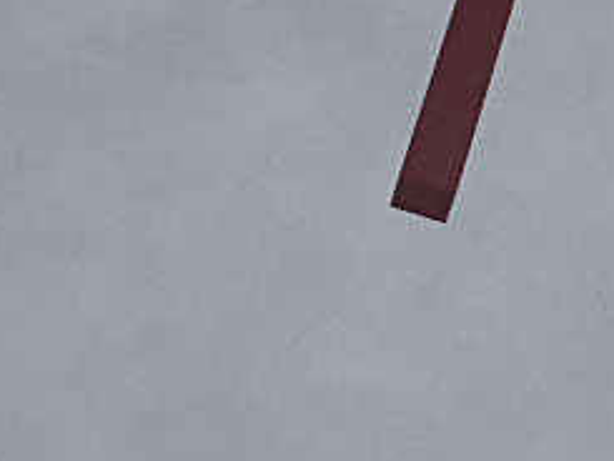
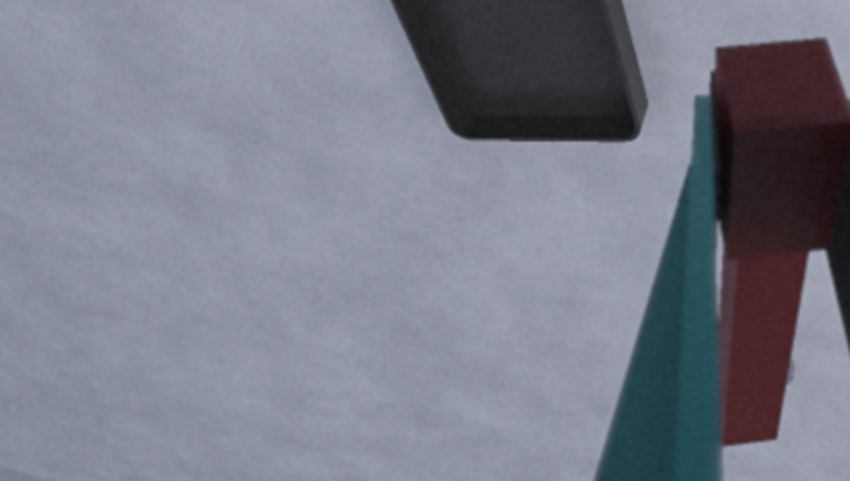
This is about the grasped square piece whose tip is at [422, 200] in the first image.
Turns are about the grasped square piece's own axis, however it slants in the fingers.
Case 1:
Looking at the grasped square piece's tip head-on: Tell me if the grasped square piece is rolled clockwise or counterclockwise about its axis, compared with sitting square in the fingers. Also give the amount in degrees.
clockwise, 9.0 degrees
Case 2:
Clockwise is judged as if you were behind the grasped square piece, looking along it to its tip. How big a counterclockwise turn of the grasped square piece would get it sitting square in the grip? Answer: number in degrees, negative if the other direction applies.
-9.0
